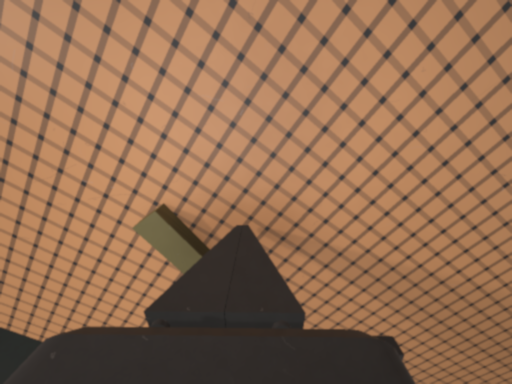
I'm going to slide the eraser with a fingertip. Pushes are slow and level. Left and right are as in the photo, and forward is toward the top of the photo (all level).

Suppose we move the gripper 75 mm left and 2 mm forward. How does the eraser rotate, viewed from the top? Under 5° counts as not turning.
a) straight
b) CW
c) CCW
c
